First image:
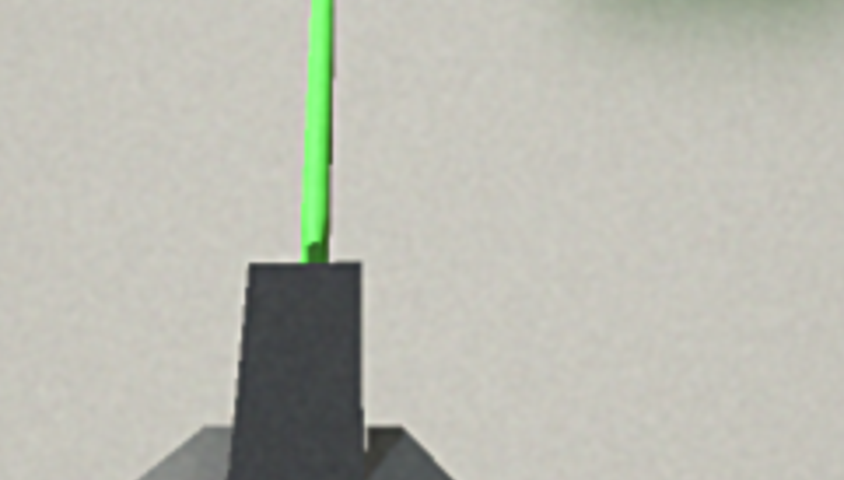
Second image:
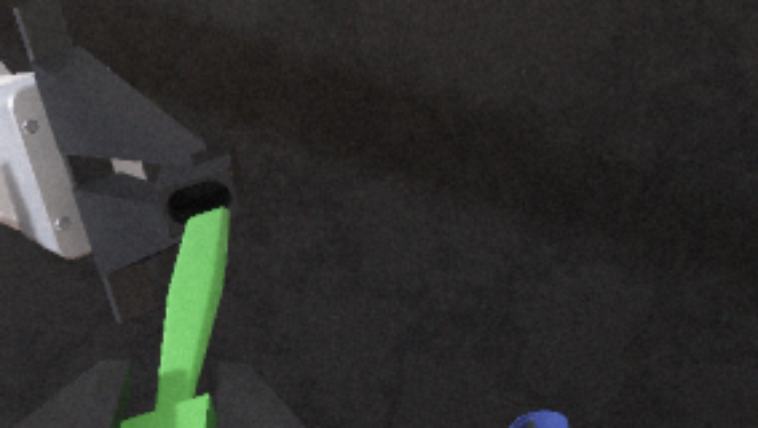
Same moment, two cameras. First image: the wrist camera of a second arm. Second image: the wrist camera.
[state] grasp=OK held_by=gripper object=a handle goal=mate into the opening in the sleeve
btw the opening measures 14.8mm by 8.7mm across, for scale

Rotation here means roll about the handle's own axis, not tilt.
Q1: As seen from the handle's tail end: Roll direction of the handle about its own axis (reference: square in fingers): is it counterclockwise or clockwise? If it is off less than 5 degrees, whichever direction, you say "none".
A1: counterclockwise

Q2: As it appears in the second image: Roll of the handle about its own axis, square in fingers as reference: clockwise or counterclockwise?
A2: counterclockwise

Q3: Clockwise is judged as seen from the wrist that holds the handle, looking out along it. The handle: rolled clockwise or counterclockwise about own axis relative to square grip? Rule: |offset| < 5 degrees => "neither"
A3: counterclockwise

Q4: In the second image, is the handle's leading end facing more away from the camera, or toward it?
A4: away

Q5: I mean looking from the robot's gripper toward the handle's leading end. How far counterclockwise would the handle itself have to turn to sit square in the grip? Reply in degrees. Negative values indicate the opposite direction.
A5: -21
